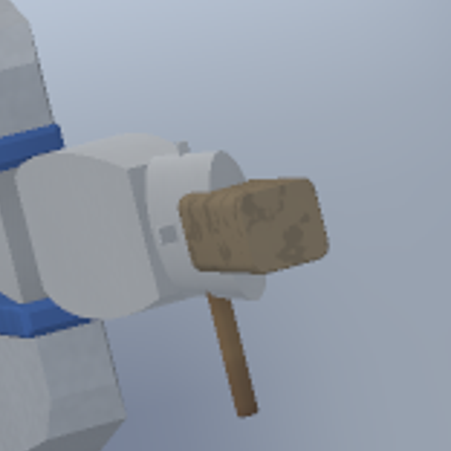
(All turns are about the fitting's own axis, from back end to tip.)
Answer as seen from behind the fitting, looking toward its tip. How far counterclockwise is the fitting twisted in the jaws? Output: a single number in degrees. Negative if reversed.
0
